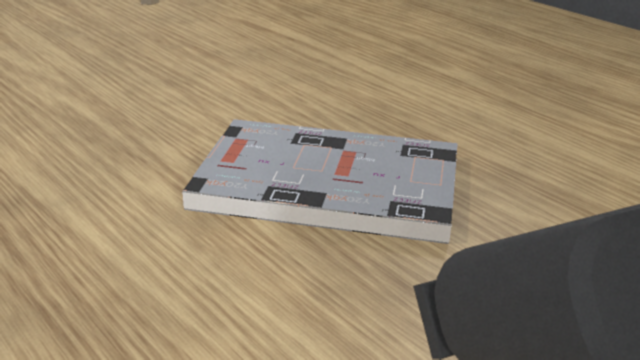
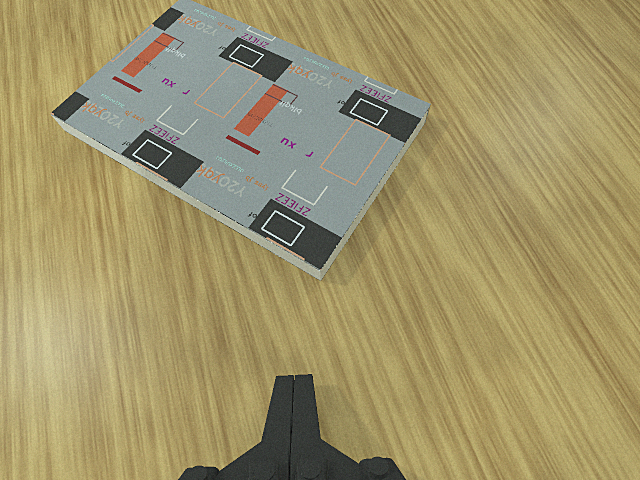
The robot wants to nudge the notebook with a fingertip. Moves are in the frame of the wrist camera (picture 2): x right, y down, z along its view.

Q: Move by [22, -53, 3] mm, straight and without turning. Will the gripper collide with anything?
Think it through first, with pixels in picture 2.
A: Path of the gripper's tip: [295, 387] to [366, 213]
Height above the table: 5 mm to 24 mm
Nothing is in the way.
Answer: No

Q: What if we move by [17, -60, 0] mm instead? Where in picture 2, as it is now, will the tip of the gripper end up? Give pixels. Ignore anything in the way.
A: [350, 188]
